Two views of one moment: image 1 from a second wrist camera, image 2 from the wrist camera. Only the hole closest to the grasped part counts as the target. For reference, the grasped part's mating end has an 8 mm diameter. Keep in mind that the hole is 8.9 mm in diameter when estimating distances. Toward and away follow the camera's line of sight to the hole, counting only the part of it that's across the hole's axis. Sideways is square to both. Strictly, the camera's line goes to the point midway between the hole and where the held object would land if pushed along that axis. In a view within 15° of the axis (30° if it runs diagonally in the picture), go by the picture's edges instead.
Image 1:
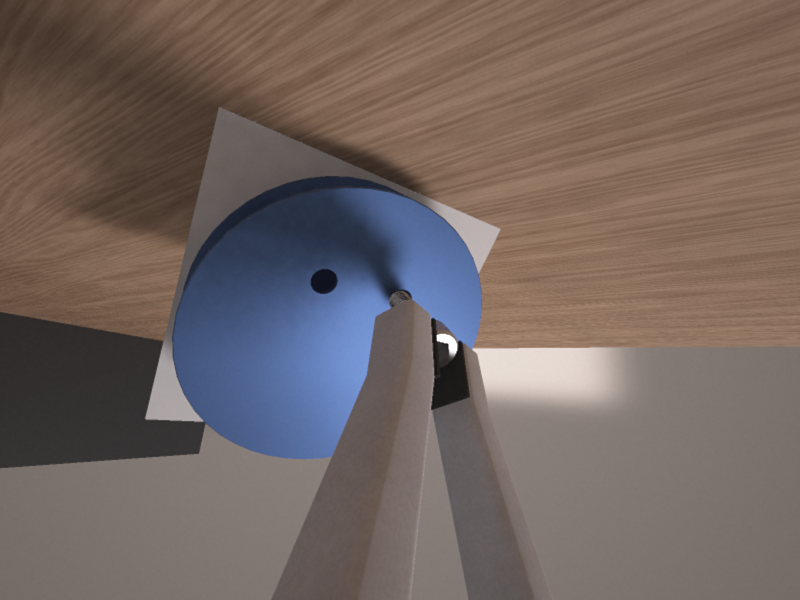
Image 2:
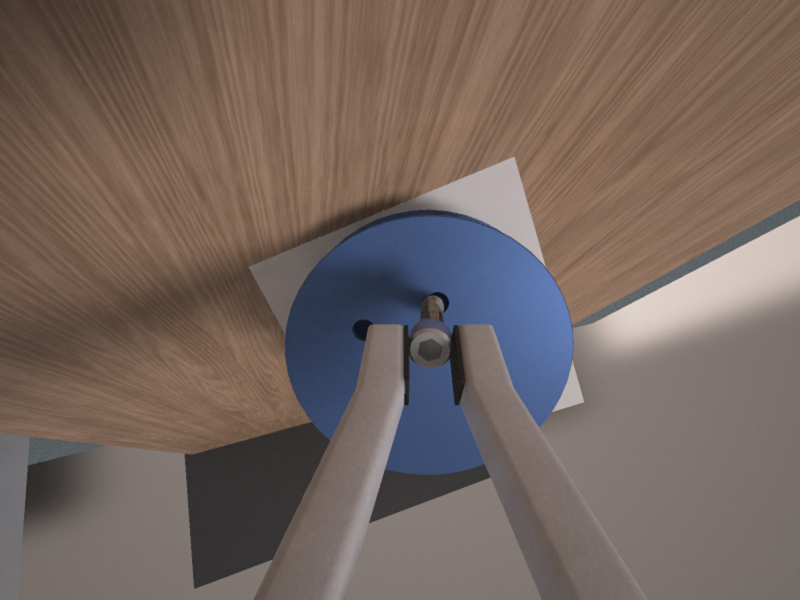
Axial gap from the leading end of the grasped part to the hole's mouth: 1.7 mm
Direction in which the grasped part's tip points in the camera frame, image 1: [-0.31, -0.40, 0.86]
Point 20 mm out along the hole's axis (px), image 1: [424, 327]
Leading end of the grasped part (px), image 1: [399, 300]
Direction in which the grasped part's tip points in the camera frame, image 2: [0.11, -0.33, 0.94]
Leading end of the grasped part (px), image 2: [432, 305]
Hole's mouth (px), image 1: [400, 300]
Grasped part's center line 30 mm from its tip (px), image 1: [431, 342]
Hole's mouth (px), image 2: [437, 303]
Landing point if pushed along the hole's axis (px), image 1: [397, 298]
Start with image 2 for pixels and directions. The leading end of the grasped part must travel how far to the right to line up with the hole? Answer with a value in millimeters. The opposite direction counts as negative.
1.7
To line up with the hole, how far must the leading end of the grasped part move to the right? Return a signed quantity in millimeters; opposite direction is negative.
1.7
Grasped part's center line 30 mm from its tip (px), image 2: [430, 341]
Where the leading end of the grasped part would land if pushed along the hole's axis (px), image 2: [432, 303]
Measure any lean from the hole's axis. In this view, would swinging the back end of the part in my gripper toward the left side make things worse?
Yes
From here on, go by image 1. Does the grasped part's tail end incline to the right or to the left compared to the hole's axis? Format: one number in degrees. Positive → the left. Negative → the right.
1
